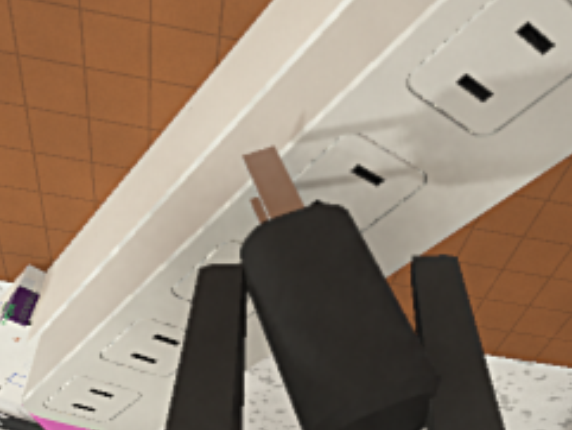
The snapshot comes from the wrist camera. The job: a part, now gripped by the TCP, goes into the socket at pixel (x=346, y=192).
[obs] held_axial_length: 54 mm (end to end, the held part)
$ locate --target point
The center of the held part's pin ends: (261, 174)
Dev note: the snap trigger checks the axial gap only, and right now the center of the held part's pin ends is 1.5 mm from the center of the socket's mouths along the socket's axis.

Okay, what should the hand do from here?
Tilt the part's rear end 21 deg left and 2 deg closer to the camera, pivoting on its tip. Turn it 41 deg clockwise, as seen from its rear end. Move the part 16.8 mm right and 7.1 mm farther from the camera. Then guide it straight in.
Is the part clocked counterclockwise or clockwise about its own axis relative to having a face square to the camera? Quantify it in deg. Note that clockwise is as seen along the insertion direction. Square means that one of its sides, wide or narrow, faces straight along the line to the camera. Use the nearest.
11 deg clockwise
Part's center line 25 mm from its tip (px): (308, 277)
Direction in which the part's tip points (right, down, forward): [-0.37, -0.73, 0.58]
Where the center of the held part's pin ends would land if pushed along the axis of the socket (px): (261, 169)
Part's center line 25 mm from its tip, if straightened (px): (256, 282)
